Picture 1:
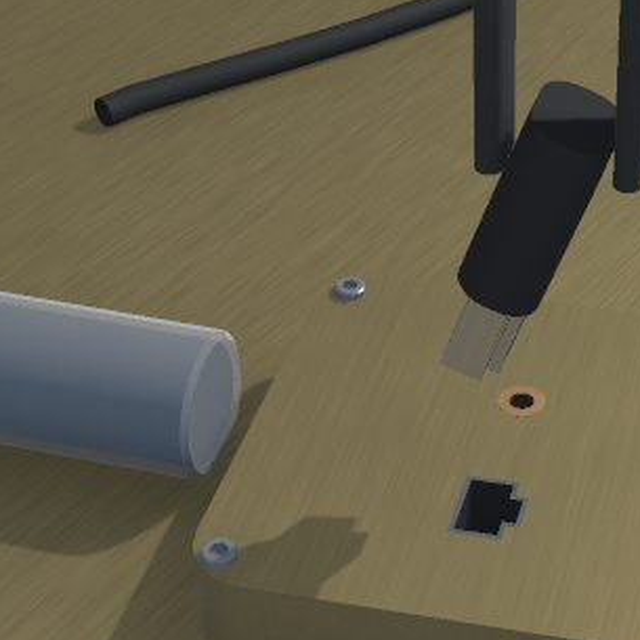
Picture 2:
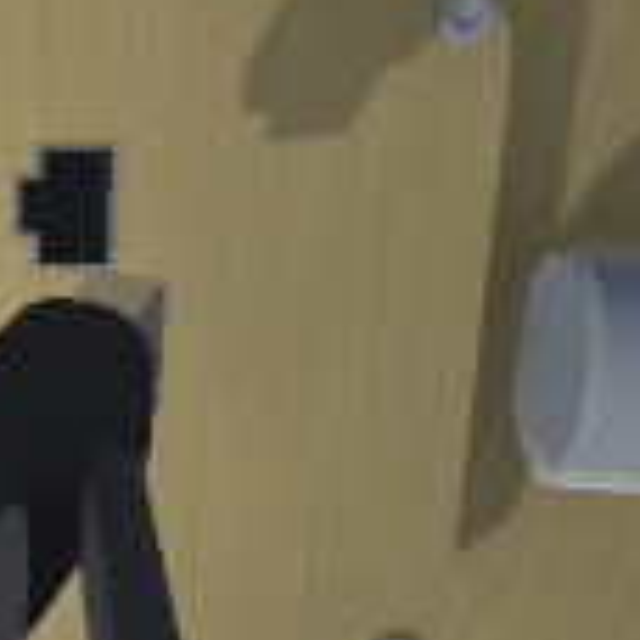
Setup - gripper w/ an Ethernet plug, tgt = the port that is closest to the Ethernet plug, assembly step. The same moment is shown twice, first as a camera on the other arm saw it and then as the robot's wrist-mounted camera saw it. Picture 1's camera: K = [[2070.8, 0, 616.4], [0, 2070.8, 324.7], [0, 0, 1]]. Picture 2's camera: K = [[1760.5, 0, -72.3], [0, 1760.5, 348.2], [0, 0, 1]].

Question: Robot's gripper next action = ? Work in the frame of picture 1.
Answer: Swing the Ethernet plug's back end 20 deg left and 4 deg away from the camera, pivoting on its tip. Shift the Ethernet plug 2.2 mm right and 5.1 mm toward the camera. Then push it straight in.
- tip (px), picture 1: (468, 350)
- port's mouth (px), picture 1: (484, 507)
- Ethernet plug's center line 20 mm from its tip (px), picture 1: (513, 255)
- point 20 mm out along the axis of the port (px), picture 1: (483, 409)
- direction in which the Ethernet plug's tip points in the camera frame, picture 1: [-0.37, 0.71, 0.59]
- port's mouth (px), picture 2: (75, 206)
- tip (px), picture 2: (127, 337)
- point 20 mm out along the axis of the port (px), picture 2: (86, 263)
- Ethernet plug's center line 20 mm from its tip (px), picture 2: (58, 418)
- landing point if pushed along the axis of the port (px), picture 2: (106, 249)
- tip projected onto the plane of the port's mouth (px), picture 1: (470, 485)
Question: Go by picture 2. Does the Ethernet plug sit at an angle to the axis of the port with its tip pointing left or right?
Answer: right
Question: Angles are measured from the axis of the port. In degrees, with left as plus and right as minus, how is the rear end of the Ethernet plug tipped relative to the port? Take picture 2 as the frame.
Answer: +20°
